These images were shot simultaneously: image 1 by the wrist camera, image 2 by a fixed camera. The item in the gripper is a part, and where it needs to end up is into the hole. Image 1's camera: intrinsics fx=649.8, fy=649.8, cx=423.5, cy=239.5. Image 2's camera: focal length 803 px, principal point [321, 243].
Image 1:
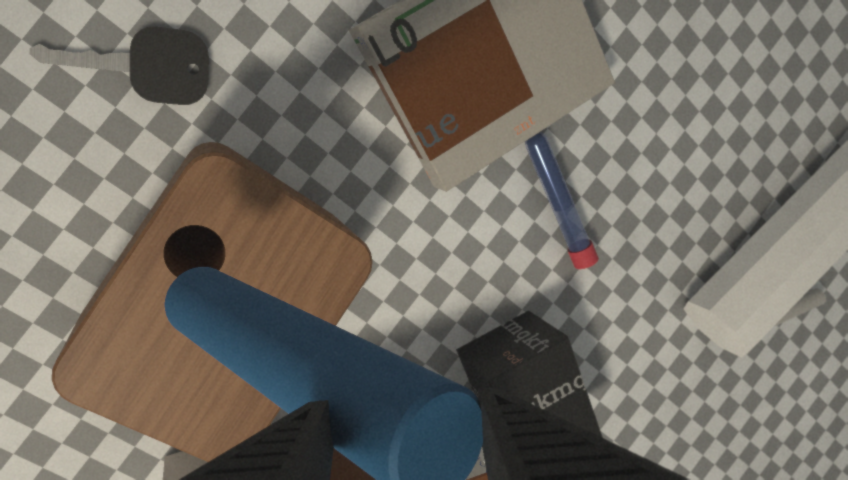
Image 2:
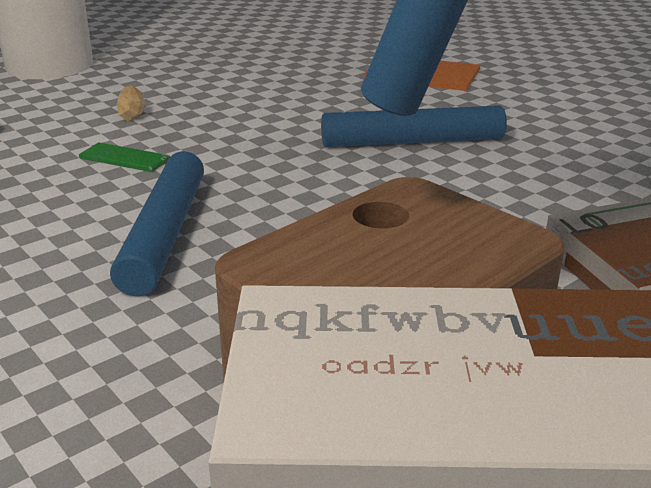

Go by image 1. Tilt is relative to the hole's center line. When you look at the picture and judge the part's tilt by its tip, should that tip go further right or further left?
The tip should go further right.
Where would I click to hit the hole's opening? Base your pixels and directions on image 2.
[380, 214]
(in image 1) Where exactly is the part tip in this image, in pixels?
[199, 300]
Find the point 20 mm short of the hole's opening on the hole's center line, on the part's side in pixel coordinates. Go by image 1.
[194, 269]
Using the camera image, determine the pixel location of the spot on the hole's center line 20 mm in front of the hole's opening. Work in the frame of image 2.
[383, 158]
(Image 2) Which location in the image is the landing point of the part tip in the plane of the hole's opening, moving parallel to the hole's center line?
[382, 219]
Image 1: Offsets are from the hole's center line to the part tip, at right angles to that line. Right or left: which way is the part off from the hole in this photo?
It's off to the right.
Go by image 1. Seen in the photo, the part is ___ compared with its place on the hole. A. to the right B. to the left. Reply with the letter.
A
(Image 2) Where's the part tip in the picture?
[387, 101]
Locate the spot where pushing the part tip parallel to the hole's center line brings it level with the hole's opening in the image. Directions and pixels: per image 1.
[199, 263]
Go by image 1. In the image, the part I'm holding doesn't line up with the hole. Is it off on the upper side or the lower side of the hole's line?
lower
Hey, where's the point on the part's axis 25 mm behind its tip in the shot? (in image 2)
[421, 23]
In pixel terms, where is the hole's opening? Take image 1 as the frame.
[194, 253]
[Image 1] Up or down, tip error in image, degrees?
Down 2°
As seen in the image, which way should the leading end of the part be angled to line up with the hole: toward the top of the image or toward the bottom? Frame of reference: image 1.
top
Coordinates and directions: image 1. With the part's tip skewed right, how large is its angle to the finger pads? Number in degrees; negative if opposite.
-37
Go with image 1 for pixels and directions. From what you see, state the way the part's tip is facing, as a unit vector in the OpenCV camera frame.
[-0.62, -0.14, 0.77]
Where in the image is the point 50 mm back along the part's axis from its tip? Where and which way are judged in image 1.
[288, 353]
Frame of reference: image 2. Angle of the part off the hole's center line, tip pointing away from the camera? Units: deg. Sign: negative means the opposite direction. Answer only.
0
